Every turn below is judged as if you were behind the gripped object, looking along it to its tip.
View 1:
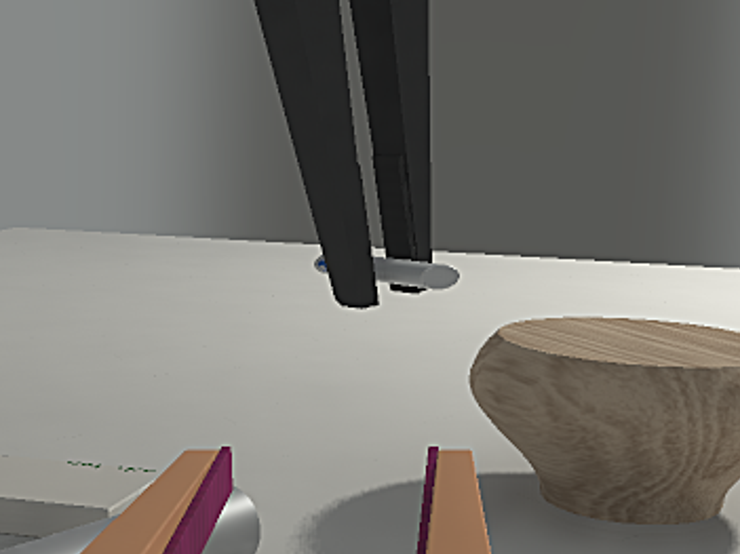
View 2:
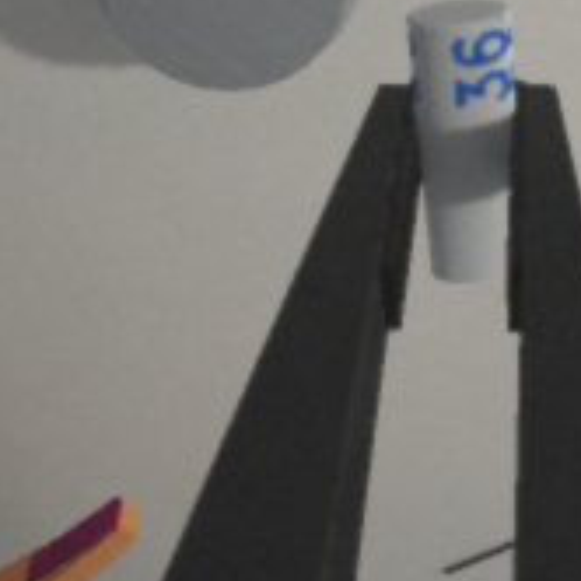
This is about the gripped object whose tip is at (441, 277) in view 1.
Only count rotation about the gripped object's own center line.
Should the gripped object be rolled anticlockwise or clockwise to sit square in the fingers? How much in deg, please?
Clockwise, 10°
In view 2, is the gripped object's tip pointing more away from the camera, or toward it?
Away
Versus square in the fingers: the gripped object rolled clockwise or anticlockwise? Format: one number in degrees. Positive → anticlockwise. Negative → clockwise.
10
